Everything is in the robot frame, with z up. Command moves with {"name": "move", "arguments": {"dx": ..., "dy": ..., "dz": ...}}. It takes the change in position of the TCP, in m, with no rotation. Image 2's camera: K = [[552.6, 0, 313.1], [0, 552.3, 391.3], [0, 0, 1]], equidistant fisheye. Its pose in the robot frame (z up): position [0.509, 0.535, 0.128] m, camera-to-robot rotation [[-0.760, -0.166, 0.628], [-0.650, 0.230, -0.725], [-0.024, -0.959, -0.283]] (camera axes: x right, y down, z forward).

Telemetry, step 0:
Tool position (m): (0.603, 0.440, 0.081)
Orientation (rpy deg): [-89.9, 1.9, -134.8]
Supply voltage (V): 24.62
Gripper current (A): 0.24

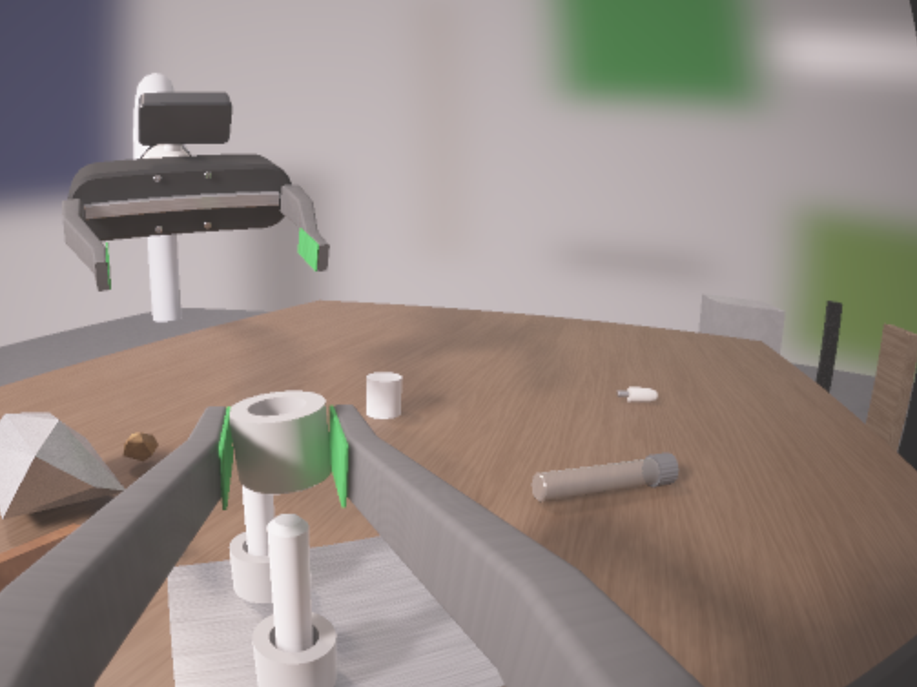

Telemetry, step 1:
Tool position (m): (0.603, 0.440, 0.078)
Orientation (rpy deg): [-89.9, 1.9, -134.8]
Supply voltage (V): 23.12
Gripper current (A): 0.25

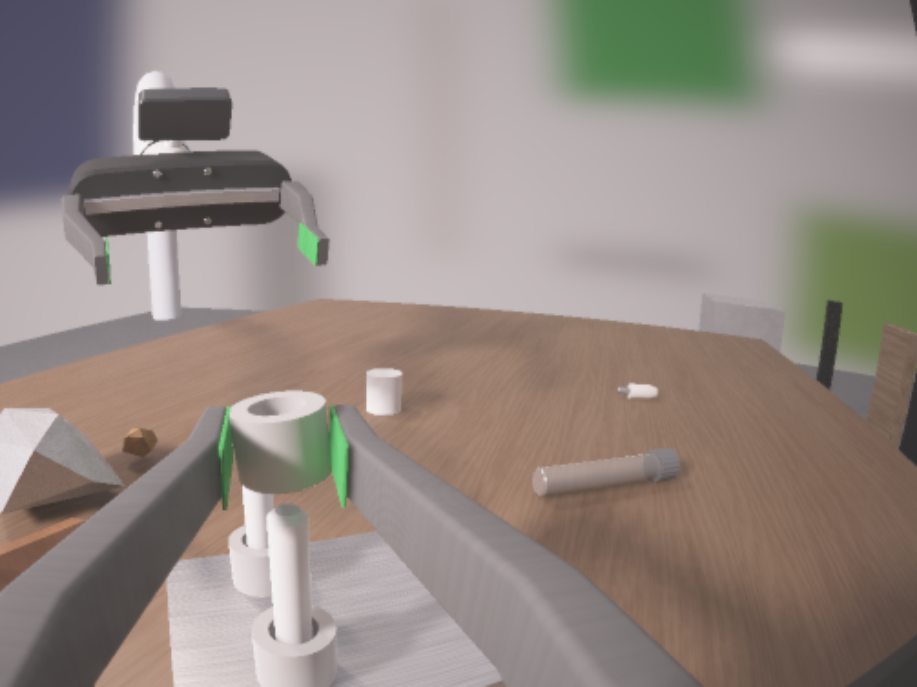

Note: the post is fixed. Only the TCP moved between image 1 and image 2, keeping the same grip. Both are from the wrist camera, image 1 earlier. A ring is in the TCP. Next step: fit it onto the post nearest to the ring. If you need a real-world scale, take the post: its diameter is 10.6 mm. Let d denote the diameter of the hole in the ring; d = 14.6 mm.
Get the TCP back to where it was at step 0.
{"name": "move", "arguments": {"dx": 0.000, "dy": 0.000, "dz": 0.003}}
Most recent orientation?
[-89.9, 1.9, -134.8]
